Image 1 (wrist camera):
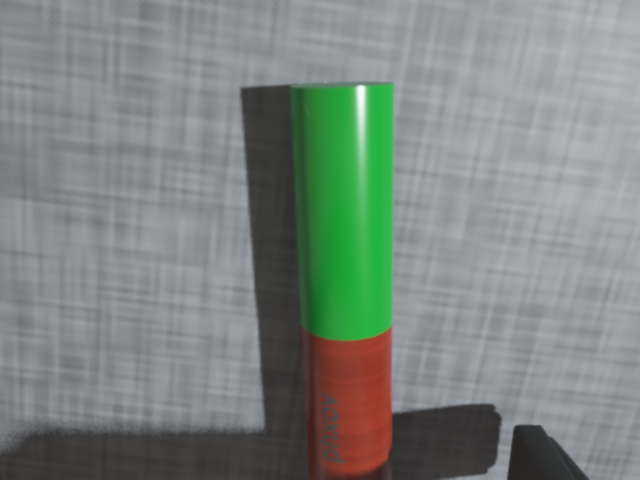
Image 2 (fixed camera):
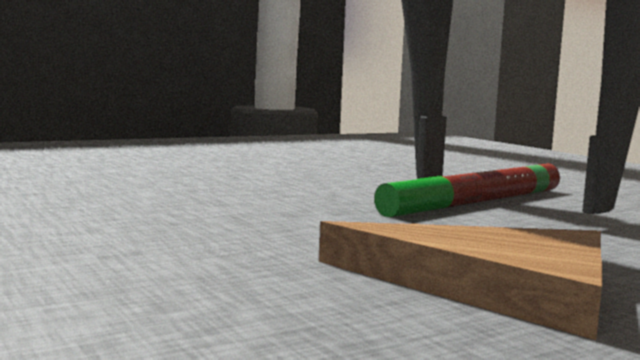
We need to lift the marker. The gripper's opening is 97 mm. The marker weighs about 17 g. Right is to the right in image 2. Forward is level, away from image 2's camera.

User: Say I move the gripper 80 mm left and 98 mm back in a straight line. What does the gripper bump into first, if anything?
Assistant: The triangular block
